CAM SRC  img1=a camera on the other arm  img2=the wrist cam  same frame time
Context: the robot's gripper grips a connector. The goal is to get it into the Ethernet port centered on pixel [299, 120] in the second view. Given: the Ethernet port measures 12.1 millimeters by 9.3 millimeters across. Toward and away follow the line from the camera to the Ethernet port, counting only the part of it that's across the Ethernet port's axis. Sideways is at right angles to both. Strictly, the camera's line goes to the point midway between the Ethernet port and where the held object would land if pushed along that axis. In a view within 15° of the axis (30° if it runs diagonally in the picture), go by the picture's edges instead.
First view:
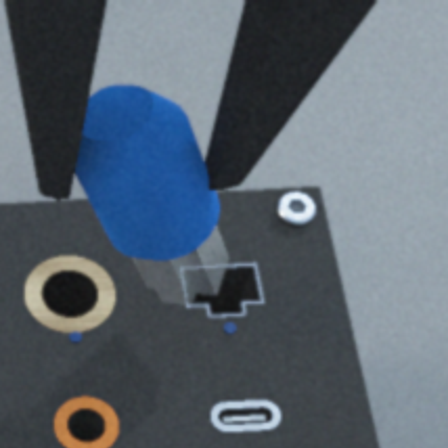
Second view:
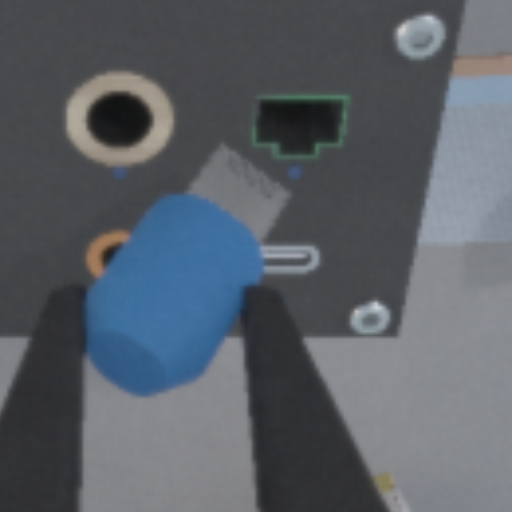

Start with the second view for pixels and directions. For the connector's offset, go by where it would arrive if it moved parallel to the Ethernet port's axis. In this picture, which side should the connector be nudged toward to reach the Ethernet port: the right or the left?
It should be nudged toward the right.

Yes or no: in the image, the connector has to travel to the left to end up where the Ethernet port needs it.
No

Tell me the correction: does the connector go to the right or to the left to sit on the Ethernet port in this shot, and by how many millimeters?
To the right, 8.7 millimeters

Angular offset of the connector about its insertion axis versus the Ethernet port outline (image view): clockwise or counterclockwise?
clockwise

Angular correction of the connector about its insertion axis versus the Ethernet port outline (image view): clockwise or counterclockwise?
counterclockwise

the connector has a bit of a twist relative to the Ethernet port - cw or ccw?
cw

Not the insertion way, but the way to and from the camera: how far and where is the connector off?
2.2 mm too far from the camera

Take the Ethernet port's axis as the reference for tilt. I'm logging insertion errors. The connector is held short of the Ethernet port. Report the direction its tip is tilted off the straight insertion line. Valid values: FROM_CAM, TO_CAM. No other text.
FROM_CAM

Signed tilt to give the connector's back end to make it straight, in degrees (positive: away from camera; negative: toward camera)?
+6°

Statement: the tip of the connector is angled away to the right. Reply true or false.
true
